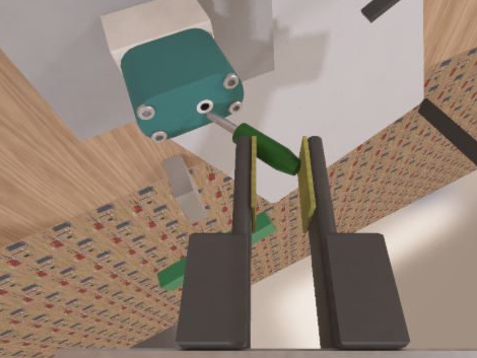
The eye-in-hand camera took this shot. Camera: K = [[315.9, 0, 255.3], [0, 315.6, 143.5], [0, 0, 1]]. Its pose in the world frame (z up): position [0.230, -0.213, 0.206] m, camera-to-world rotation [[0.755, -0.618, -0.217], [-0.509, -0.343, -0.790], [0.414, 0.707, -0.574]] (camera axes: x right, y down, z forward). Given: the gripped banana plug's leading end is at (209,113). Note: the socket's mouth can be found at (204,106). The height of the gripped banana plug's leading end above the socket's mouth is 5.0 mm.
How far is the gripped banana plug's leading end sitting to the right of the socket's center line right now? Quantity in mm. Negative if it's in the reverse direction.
0.2
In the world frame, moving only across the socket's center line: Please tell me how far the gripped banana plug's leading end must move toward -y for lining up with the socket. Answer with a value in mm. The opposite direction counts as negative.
-0.1
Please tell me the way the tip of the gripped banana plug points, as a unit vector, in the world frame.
[-0.38, 0.21, -0.90]
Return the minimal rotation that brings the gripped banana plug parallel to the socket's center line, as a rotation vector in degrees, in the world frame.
[-13, -22, 0]
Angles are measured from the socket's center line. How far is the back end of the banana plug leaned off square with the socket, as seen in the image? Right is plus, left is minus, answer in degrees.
25°
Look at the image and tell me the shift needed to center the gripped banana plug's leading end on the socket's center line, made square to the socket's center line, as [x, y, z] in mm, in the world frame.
[-0.2, 0.1, 0.0]
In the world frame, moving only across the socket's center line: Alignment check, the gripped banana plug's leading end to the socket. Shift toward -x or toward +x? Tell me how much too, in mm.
0.2 mm -x
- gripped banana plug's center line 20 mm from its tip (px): (243,135)
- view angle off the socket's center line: 45°
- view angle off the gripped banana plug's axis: 54°
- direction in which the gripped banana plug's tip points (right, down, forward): [-0.77, -0.48, 0.43]
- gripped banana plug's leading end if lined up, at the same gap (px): (208,114)
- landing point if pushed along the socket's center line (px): (205,106)
